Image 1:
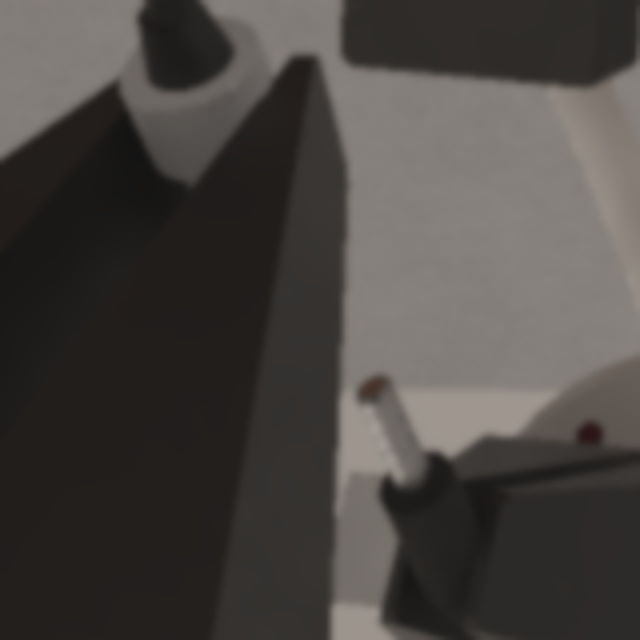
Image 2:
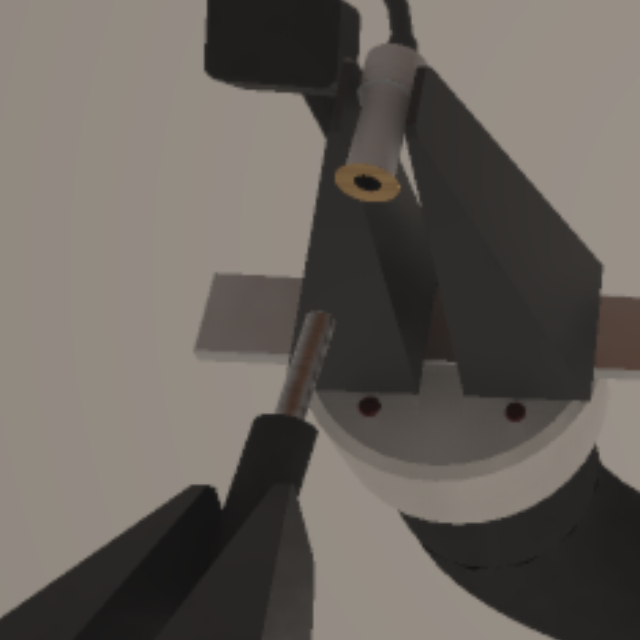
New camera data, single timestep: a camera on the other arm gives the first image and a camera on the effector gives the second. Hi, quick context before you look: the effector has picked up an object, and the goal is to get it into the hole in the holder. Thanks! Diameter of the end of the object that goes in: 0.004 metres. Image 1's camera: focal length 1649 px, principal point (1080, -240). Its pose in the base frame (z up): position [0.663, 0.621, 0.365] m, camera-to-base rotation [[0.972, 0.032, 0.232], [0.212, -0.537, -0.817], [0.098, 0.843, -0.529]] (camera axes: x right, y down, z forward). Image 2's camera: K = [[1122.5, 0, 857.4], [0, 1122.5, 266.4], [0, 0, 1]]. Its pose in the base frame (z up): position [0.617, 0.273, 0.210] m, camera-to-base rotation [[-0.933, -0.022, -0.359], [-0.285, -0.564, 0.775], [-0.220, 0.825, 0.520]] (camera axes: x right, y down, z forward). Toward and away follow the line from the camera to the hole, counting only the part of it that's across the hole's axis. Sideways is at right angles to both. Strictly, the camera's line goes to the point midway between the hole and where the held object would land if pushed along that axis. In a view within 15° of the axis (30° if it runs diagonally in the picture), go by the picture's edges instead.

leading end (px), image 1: (372, 386)
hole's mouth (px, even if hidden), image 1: (278, 269)
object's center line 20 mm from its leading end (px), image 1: (420, 491)
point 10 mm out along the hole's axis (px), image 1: (305, 333)
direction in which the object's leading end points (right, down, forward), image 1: [-0.04, -0.83, -0.56]
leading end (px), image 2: (322, 315)
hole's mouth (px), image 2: (367, 183)
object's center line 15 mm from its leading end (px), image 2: (292, 407)
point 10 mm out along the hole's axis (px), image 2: (355, 230)
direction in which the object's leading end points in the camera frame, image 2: [0.02, -0.83, 0.55]
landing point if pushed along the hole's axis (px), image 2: (366, 150)
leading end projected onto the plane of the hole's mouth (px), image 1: (296, 195)
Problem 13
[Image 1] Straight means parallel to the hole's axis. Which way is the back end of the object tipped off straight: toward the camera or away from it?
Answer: The back end is tipped toward the camera.
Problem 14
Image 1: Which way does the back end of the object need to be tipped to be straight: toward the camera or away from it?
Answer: The back end needs to be tipped away from the camera.
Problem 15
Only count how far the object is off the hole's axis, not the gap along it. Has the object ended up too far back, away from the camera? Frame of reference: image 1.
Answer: Yes
